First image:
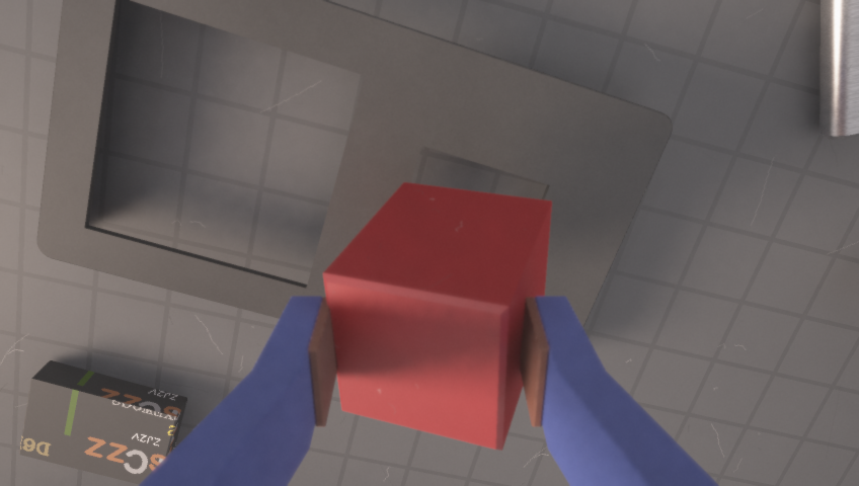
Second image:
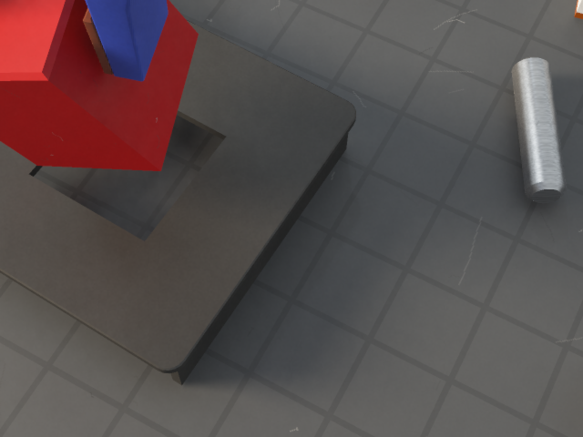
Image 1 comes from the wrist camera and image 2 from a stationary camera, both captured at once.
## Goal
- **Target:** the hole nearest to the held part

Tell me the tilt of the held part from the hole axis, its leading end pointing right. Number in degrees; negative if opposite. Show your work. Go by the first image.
Leading end at (476,254)
30 mm back along its center line: (439,320)
If it were straight, that would be at (489,304)
The difference has a component of 52.6 px left
At about 4.47 px/mm, that's 52.6 / 4.47 = 11.8 mm
Its rear end leans asin(11.8 / 30) = 23° that way, so its leading end points right
Final answer: 23
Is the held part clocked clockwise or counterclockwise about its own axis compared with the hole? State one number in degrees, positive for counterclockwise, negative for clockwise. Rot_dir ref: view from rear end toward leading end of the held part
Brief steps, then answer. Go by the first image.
Across its leading end, its midline runs from (413,244) to (543,264)
Matched to the hole, that would run from (415,227) to (538,281)
So it's rolled about 18° counterclockwise
Final answer: 18
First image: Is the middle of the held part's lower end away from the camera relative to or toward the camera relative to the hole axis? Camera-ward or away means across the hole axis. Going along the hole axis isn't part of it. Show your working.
The first image: leading end at (476,254), hole at (465,227)
The second image: leading end at (119,102), hole at (129,155)
Let g be the gap along the axis, d the offset away from the first image's camera, and s the offset to the right in the first image
s ≈ 1.1 mm
In the first image it looks 7.6 mm out along the axis: 0.34 g + 0.94 d - 0.01 s = 7.6
In the second image it looks 13.5 mm out along the axis: 0.55 g - 0.8 d - 0.24 s = 13.5
Solving: g = 24.1 mm, d = -0.6 mm
Final answer: toward
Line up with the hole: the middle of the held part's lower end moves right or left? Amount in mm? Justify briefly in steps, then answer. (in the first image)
Leading end at (476,254), hole at (465,227)
Gap along the axis ≈ 24.2 mm
Pushed straight in, it lands at (468,224)
Its miss has a component of 3.8 px right
Scale that way ≈ 3.33 px/mm
Offset = 3.8 / 3.33 = 1.1 mm
Final answer: 1.1 mm left
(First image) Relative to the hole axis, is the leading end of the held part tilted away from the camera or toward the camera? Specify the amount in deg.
5° toward
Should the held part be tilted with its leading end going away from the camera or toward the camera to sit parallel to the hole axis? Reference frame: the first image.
away
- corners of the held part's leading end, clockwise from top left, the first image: (410,184), (547,202), (538,320), (415,297)
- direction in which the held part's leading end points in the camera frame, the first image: [0.34, -0.49, 0.80]
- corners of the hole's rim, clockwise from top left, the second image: (114,76), (226,136), (144,241), (28,174)
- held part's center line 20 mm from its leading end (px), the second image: (74,63)
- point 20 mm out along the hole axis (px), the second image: (117,114)
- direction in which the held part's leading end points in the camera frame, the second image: [0.38, 0.36, 0.85]
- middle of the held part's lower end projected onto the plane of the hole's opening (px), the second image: (133,153)
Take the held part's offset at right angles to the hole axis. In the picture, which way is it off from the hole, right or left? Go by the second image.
right
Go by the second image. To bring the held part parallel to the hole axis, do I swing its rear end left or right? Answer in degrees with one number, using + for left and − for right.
-23
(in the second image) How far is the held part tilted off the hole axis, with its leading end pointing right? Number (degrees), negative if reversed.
23
